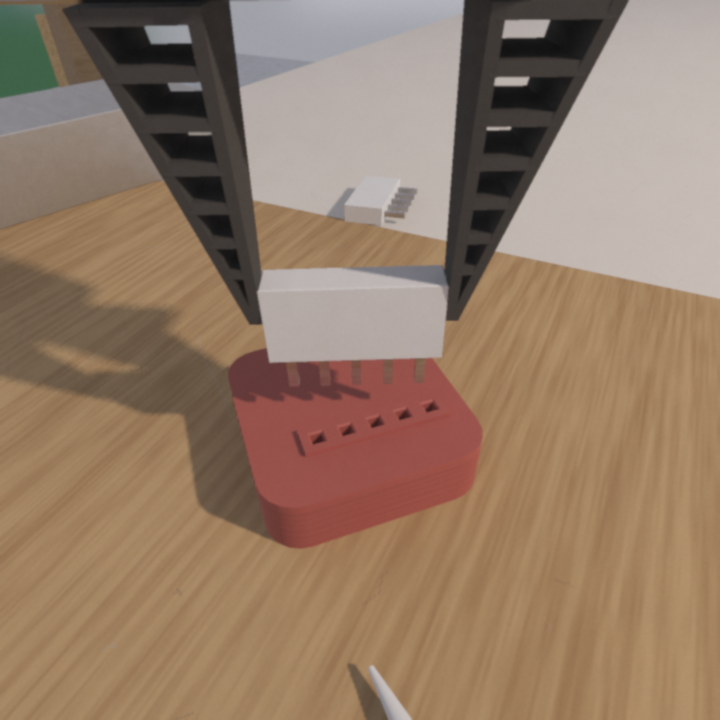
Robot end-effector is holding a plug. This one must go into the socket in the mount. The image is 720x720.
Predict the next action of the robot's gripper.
Twist the plug 19° counterclockwise, as seen from its top. Move the plug 4.7 mm right and 3.9 mm toward the camera. Then push it straight in.
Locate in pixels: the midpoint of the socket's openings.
(374, 421)
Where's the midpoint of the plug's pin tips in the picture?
(356, 381)
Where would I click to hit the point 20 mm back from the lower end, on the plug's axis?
(354, 318)
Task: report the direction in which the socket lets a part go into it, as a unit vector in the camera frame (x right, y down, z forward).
[0.02, 0.77, 0.64]
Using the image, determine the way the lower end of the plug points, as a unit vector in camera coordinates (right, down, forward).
[0.02, 0.77, 0.64]
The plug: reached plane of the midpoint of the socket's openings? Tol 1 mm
no
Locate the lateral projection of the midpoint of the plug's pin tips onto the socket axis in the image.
(375, 391)
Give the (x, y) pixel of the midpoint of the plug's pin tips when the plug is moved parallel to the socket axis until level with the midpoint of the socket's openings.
(357, 410)
